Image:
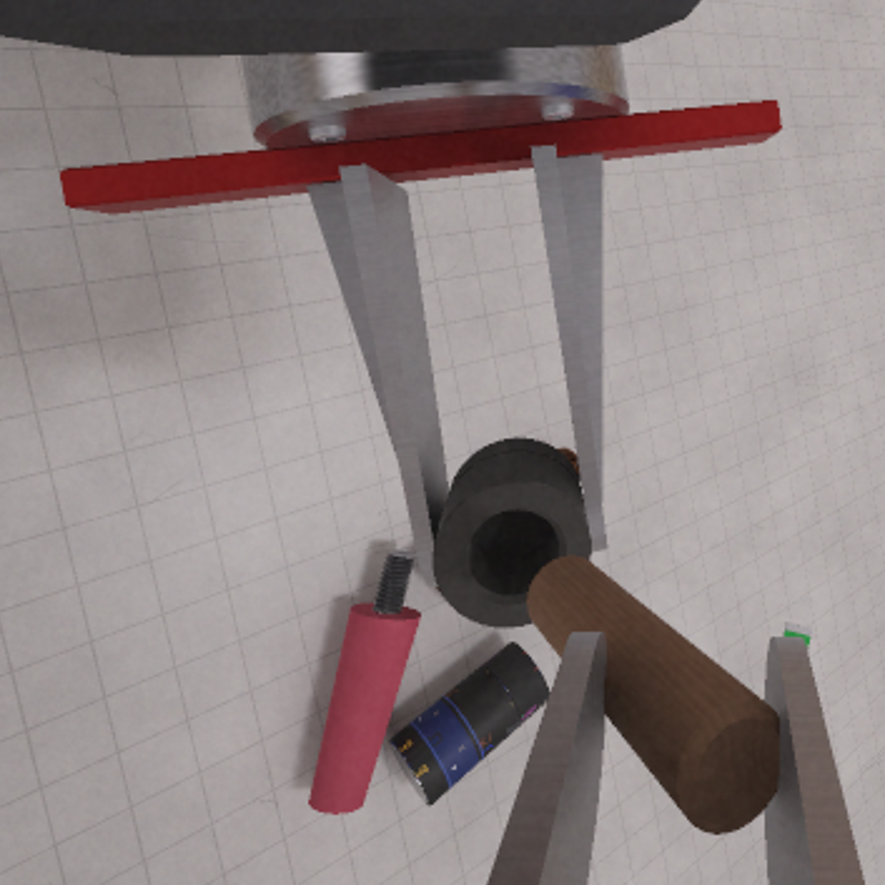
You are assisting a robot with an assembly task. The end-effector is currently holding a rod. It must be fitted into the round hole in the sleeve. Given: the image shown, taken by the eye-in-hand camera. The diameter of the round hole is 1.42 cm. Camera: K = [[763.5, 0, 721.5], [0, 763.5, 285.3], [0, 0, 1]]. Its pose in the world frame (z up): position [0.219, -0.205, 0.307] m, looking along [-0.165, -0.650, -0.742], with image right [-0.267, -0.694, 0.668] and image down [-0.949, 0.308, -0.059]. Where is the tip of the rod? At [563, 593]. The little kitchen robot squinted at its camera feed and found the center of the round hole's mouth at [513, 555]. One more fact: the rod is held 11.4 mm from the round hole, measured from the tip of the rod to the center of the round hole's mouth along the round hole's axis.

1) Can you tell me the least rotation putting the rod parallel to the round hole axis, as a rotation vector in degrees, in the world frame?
[-16, -3, 2]
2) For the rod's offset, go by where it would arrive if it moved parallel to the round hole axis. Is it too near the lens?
No
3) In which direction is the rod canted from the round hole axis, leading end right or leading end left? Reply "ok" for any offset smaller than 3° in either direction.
left
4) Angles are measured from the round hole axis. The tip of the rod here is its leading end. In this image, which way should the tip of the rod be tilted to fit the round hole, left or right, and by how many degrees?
Right, 15 degrees
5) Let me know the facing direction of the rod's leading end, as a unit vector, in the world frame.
[-0.07, -0.22, -0.97]
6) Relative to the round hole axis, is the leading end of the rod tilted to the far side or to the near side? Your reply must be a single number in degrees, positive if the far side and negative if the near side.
+8
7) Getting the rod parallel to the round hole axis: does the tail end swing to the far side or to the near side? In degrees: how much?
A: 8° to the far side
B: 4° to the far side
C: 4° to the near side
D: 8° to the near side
A
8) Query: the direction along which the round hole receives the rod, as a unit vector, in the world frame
[0.00, -0.49, -0.87]
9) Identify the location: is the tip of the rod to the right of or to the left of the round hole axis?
right
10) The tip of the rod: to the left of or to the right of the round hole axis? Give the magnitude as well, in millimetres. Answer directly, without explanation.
right, 7 mm
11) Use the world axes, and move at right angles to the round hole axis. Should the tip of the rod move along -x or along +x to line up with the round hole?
+x
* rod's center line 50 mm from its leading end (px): [731, 762]
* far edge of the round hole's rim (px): [515, 598]
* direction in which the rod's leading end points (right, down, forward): [-0.48, 0.05, 0.88]
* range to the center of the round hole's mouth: 13.2 cm
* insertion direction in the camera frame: [-0.25, -0.10, 0.96]
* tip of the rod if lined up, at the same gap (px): [512, 590]
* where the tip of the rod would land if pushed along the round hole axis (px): [560, 558]
